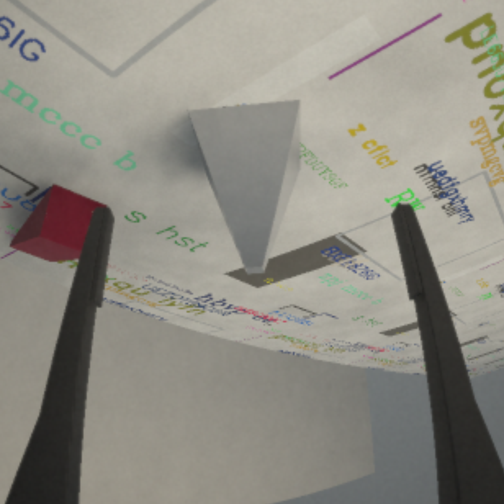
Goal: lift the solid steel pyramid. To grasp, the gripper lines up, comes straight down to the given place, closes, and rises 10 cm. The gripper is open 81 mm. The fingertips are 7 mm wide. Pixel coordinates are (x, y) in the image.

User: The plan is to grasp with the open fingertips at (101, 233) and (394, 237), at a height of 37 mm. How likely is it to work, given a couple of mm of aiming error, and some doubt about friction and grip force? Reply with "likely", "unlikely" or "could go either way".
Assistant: likely
